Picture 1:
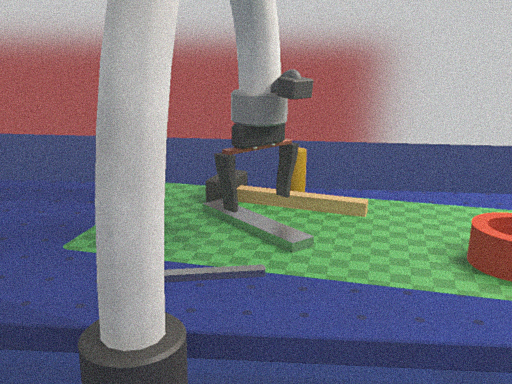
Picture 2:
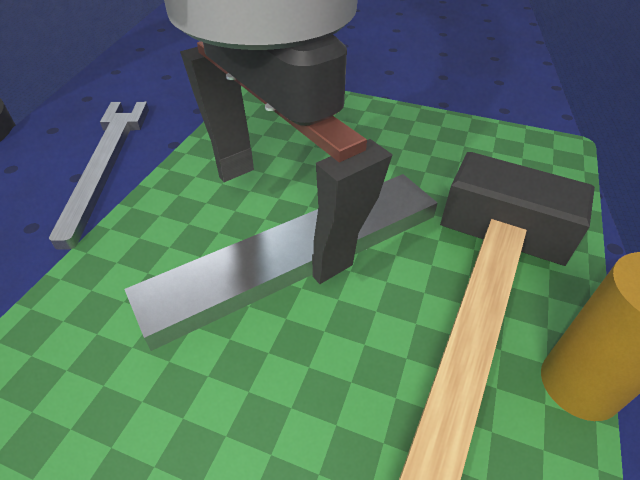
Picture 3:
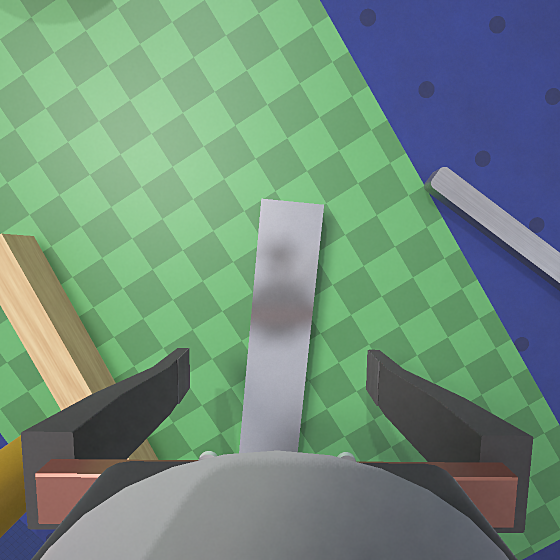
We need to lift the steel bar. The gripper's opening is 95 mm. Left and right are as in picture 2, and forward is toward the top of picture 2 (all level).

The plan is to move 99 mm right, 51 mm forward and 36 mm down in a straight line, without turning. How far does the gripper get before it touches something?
About 103 mm
